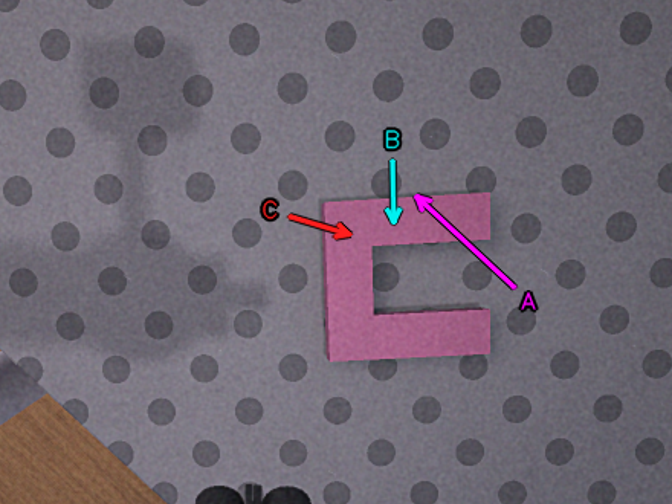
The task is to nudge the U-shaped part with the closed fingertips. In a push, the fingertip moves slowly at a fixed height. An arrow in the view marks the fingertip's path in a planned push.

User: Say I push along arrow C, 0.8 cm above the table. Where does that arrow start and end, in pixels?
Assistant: From (290, 216) to (349, 234)

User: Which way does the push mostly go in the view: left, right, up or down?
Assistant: right

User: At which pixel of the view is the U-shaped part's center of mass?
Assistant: (394, 279)

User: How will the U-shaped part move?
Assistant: It slides, and turns clockwise by about 15° (seen from above).
